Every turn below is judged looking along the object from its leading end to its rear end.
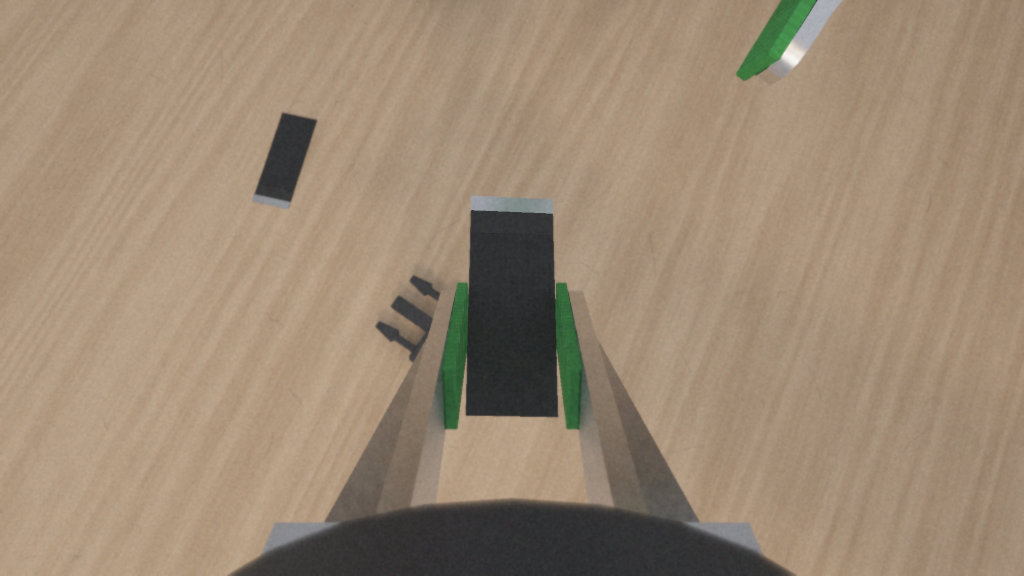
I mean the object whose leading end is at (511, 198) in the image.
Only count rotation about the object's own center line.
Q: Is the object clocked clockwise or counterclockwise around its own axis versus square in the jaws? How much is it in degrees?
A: 5° counterclockwise
